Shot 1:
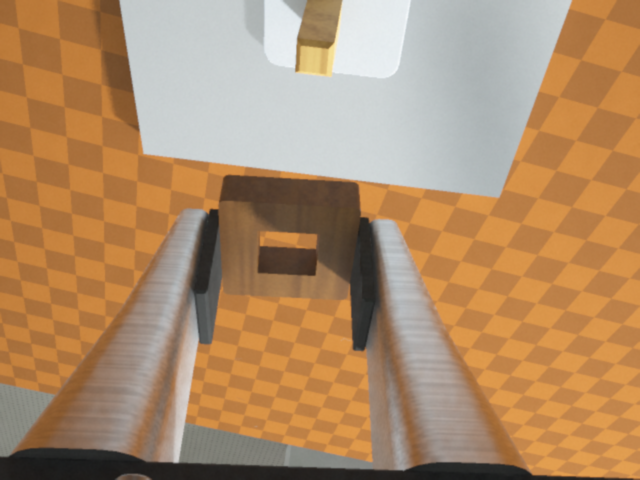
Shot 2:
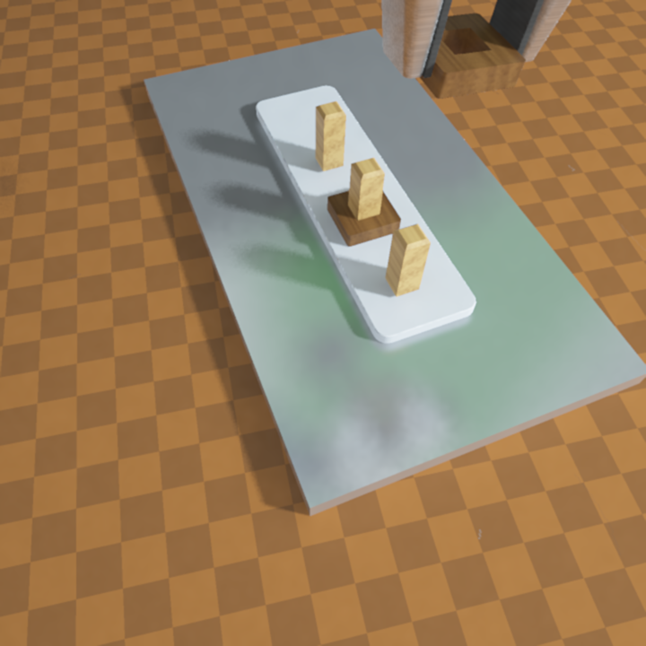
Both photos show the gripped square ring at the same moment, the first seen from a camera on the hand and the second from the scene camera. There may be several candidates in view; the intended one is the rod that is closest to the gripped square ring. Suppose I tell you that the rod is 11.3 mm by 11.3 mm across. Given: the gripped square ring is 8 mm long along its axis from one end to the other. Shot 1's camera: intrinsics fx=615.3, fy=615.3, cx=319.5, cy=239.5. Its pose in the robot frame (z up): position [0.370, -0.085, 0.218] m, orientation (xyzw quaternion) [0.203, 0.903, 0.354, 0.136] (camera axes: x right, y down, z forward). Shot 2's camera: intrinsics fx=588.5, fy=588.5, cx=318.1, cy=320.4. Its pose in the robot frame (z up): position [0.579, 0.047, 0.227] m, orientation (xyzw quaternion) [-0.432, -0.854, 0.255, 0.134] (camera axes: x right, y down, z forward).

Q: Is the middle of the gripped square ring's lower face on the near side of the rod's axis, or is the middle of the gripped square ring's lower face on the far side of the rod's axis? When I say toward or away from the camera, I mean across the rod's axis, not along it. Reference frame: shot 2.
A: Far side

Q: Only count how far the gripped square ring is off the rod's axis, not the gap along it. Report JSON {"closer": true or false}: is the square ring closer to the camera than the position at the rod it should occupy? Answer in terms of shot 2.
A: {"closer": false}

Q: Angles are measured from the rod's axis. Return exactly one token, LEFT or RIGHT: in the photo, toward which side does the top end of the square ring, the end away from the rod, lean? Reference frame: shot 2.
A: RIGHT

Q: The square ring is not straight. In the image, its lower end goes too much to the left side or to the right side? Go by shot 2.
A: left

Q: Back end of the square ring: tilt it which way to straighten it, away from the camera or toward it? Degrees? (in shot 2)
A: Toward the camera, 4°

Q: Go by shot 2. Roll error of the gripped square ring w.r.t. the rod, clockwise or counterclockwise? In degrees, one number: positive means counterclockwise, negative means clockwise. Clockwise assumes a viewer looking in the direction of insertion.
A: 0

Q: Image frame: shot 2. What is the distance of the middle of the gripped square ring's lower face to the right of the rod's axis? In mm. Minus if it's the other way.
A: 2.2

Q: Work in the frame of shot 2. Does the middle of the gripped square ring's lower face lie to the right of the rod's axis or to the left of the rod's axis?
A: Right

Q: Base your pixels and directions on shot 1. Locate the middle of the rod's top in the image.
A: (313, 60)

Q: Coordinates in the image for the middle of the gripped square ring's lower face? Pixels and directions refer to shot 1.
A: (289, 227)

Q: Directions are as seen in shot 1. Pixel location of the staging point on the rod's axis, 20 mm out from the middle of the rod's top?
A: (305, 95)

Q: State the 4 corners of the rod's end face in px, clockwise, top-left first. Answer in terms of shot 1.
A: (300, 45), (328, 49), (326, 74), (299, 71)

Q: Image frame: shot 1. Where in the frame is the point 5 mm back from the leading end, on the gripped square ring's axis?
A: (288, 243)

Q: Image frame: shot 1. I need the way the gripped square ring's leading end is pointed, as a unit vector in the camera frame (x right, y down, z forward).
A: [0.00, -0.70, 0.71]

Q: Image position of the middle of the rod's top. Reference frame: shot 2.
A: (412, 234)

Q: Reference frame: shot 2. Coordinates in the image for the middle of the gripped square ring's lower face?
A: (454, 67)

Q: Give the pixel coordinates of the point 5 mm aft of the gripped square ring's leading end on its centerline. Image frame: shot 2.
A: (459, 51)

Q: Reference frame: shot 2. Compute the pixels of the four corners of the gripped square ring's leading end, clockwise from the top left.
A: (394, 47), (470, 38), (516, 87), (436, 100)

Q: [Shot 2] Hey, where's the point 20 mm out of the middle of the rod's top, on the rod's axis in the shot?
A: (419, 197)

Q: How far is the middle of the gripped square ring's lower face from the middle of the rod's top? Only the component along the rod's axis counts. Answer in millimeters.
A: 72.5 mm

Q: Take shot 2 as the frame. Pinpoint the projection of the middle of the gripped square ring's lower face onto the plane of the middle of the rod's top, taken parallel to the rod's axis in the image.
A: (418, 232)

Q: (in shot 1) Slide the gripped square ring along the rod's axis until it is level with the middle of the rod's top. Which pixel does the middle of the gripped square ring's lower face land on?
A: (322, 61)

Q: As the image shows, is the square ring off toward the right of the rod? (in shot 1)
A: Yes
